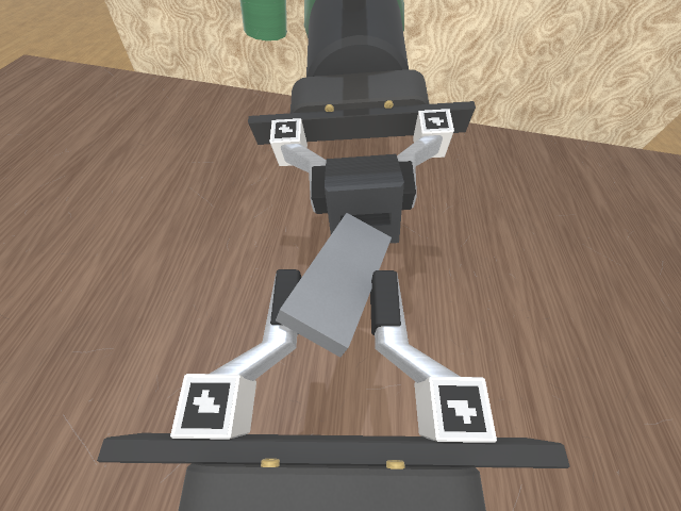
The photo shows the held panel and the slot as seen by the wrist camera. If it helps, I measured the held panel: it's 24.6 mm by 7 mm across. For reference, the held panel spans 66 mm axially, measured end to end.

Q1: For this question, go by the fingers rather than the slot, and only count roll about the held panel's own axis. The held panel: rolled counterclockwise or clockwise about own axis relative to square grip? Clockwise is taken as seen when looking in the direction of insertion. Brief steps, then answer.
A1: Across its tip, its midline runs from (344, 217) to (388, 242)
Square in the fingers, that would run from (342, 225) to (391, 234)
So it's rolled about 22° clockwise
Answer: clockwise
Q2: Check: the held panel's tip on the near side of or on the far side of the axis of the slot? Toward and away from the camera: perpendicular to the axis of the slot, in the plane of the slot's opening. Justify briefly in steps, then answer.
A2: Tip at (366, 230), slot at (365, 220)
Gap along the axis ≈ 4.7 mm
Pushed straight in, it lands at (365, 223)
Its miss has a component of 3.5 px to the far side
Scale that way ≈ 1.57 px/mm
Offset = 3.5 / 1.57 = 2.2 mm
Answer: far side
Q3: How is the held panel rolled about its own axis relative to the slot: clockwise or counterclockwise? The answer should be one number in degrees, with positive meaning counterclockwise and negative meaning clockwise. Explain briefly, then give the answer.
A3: Across its tip, its midline runs from (344, 217) to (388, 242)
Matched to the slot, that would run from (342, 226) to (391, 233)
So it's rolled about 25° clockwise
Answer: -25
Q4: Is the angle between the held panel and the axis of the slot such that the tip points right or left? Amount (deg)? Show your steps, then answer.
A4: Tip at (366, 230)
50 mm back along its center line: (328, 300)
If it were straight, that would be at (374, 319)
The difference has a component of 43.2 px left
At about 2.74 px/mm, that's 43.2 / 2.74 = 15.8 mm
Its tail end leans asin(15.8 / 50) = 18° that way, so its tip points right
Answer: right, 18°
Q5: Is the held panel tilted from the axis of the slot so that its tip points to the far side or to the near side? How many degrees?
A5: far side, 11°
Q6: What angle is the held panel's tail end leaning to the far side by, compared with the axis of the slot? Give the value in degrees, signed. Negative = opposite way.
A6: -11
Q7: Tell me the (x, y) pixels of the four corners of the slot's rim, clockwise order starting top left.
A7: (339, 215), (391, 212), (391, 224), (340, 227)
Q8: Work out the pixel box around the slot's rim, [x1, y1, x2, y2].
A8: [339, 212, 391, 227]
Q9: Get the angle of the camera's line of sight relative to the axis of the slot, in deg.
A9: 39°
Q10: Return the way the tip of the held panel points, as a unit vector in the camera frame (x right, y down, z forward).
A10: [0.33, -0.56, 0.76]
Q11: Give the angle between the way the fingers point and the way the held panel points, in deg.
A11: 32°
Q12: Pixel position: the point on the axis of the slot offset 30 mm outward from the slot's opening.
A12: (369, 265)
